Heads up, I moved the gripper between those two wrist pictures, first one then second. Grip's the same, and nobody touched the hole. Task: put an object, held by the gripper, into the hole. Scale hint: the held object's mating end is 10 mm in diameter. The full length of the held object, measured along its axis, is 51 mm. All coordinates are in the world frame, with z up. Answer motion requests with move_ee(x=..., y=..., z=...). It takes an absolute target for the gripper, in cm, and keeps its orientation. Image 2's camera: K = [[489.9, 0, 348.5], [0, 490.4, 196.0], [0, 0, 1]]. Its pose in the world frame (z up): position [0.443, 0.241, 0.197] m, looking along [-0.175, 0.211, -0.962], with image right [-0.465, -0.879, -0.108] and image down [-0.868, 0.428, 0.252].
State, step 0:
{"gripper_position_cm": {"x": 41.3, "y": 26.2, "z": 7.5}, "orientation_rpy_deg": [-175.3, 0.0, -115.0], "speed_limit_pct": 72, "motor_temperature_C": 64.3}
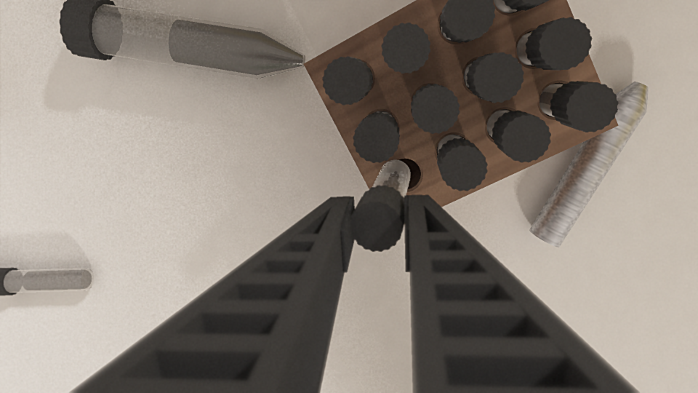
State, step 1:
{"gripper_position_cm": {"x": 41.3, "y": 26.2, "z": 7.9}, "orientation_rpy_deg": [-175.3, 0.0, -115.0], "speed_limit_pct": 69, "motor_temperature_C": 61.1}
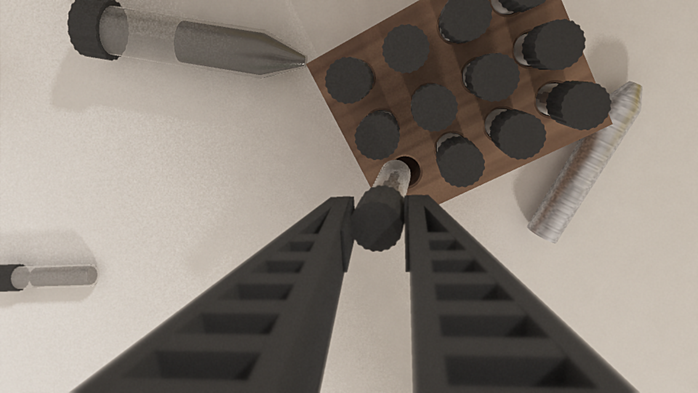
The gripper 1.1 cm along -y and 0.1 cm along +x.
move_ee(x=41.4, y=25.1, z=7.9)
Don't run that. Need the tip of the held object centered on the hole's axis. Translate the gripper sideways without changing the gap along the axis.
move_ee(x=41.1, y=25.9, z=7.9)
